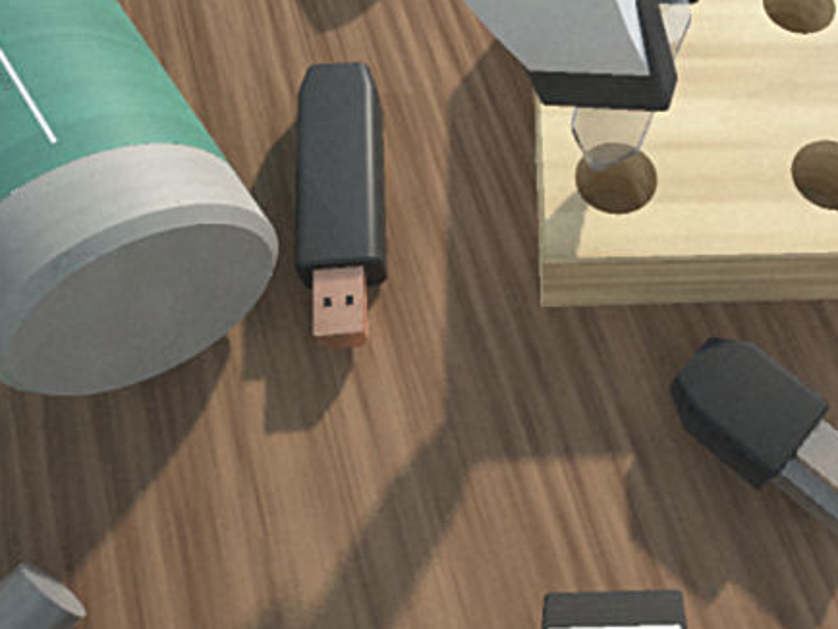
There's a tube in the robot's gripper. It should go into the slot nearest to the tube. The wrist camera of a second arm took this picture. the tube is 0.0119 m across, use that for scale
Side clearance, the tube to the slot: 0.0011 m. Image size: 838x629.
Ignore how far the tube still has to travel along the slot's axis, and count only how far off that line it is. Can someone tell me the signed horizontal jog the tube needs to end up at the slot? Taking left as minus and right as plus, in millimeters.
+4 mm
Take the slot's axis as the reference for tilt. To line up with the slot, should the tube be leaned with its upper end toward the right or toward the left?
Its upper end should be leaned toward the left.
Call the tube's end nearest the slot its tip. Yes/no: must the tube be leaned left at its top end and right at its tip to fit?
yes
